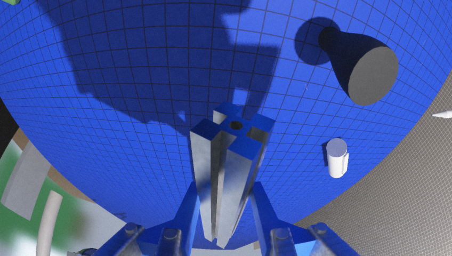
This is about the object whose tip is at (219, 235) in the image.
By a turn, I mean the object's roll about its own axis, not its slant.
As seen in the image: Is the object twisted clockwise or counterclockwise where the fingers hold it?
clockwise
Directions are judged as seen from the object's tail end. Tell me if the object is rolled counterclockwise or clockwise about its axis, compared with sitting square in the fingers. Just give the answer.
clockwise
